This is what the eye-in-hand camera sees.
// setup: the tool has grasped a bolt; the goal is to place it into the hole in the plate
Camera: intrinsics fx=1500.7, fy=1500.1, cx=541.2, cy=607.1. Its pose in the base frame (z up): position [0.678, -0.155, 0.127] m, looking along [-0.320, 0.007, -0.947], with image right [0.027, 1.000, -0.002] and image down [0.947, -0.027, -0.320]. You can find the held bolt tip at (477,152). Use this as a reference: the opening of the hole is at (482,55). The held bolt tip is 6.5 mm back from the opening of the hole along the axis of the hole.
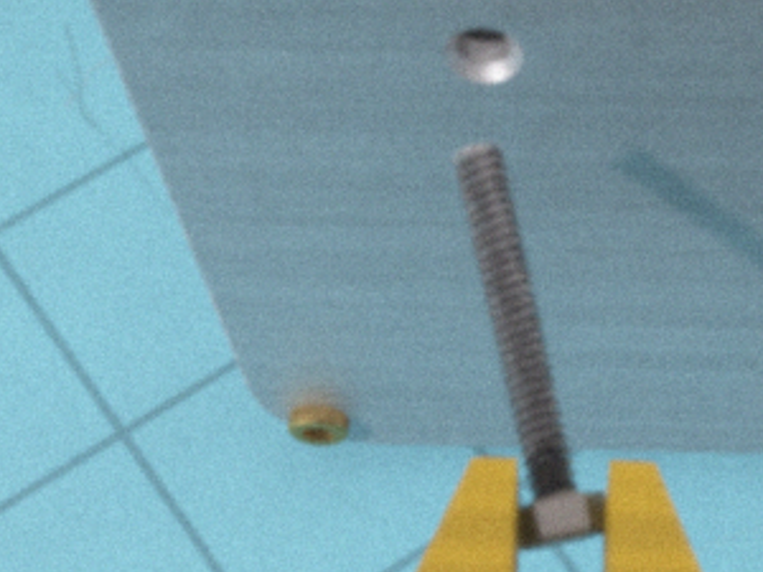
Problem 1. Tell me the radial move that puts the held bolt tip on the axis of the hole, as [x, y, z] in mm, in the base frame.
[0.0, 0.0, 0.0]
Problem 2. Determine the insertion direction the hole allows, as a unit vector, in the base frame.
[-1.00, 0.06, 0.00]
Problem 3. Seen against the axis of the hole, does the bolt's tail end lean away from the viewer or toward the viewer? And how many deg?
away, 16°
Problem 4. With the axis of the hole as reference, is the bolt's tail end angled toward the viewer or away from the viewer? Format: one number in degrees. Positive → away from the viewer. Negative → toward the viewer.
+16
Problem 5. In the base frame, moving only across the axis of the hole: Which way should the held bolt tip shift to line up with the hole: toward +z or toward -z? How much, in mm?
0 mm
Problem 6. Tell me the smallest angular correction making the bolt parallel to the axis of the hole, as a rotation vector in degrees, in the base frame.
[-1, -17, -14]
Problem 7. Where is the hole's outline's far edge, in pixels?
(482,74)
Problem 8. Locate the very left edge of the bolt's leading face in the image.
(451,157)
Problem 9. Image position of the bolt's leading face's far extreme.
(475,162)
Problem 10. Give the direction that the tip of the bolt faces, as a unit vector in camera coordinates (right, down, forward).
[-0.22, -0.98, 0.03]
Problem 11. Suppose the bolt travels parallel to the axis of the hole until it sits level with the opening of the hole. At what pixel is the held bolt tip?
(482,55)
